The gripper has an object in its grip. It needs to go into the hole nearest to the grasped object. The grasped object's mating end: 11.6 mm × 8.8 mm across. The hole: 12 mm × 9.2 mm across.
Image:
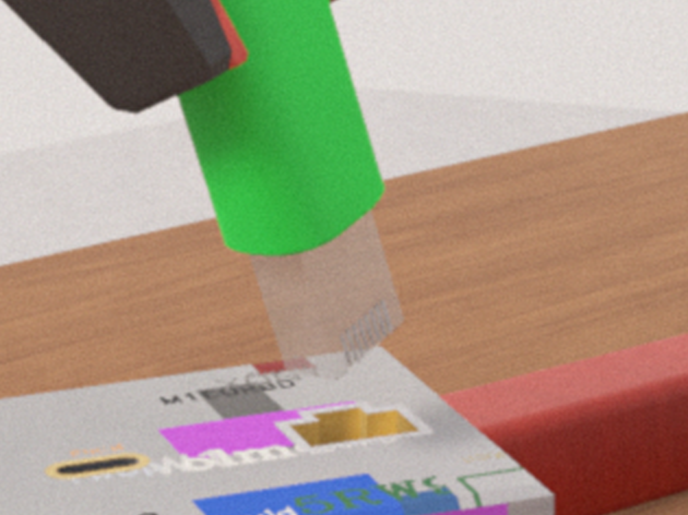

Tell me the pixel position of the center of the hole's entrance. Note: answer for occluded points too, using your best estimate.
[354, 428]
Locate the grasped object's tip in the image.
[346, 349]
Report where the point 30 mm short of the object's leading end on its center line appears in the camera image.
[263, 82]
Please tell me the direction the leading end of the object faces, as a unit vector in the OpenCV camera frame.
[0.23, 0.85, 0.47]
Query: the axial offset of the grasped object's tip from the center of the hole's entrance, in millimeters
10.4 mm
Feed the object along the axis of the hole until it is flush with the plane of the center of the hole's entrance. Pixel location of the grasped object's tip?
[348, 445]
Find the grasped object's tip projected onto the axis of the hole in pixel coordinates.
[352, 333]
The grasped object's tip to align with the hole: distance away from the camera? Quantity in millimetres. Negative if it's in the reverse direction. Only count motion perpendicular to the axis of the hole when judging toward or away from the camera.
4.8
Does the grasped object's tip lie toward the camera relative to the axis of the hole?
Yes
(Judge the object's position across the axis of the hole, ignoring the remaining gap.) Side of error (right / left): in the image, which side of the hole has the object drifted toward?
Left
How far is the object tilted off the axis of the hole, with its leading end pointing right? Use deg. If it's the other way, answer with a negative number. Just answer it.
14.5
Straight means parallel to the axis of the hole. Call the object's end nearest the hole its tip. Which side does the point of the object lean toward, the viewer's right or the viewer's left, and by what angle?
The viewer's right, 14.5°
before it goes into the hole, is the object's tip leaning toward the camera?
no
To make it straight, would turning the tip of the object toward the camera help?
Yes
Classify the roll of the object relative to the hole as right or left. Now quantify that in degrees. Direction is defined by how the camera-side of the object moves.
Right, 31.8°
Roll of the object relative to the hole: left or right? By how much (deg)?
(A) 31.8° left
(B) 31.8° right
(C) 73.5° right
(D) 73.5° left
B
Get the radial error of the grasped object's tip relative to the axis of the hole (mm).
4.8 mm
